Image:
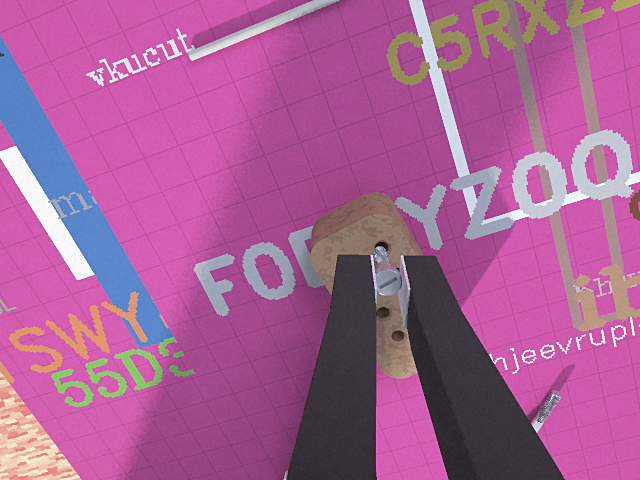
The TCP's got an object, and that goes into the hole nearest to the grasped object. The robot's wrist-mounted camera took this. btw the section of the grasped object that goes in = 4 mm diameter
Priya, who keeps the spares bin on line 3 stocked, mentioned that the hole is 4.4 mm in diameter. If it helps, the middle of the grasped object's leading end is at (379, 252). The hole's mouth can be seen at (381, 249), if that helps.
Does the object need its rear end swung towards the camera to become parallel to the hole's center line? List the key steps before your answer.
If it were straight, the object would be seen about 28° from end-on
It's seen about 18° from end-on
Its rear end leans 28 - 18 = 10° towards the camera, so its tip points away from the camera
Final answer: No
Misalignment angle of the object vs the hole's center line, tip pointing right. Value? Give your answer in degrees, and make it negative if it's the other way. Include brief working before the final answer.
Tip at (379, 252)
20 mm back along its center line: (385, 274)
If it were straight, that would be at (384, 285)
The difference has a component of 2.4 px right
At about 3.64 px/mm, that's 2.4 / 3.64 = 0.7 mm
Its rear end leans asin(0.7 / 20) = 2° that way, so its tip points left
Final answer: -2
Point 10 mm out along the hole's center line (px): (384, 264)
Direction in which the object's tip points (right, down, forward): [0.02, -0.29, 0.96]
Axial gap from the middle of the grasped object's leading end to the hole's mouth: 1.9 mm
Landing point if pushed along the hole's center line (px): (379, 249)
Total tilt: 10 deg
